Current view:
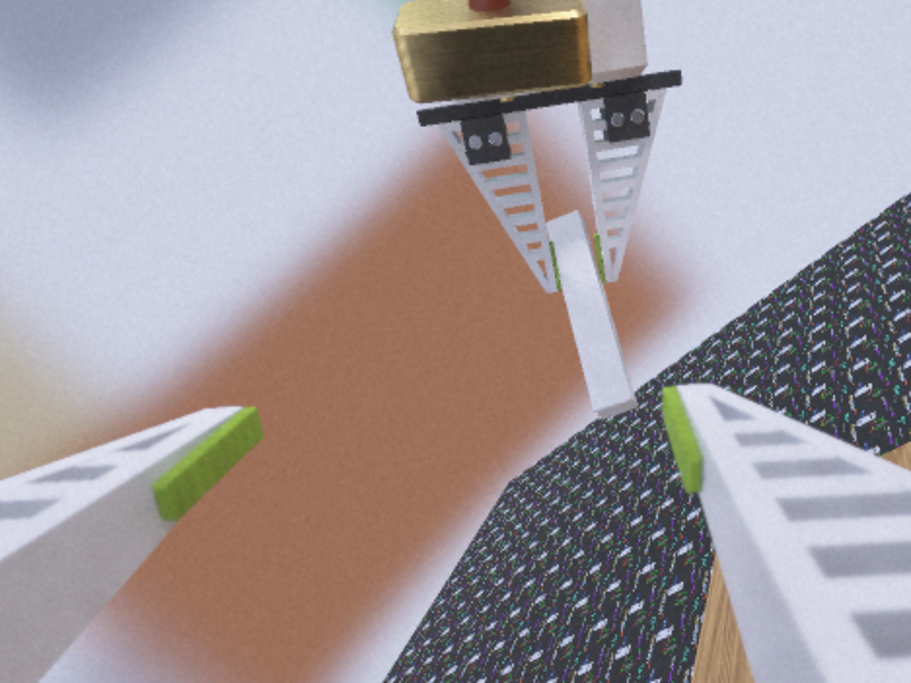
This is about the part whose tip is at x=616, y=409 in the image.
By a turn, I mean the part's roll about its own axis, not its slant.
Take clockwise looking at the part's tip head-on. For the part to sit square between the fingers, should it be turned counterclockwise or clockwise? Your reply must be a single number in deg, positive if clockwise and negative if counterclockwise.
15
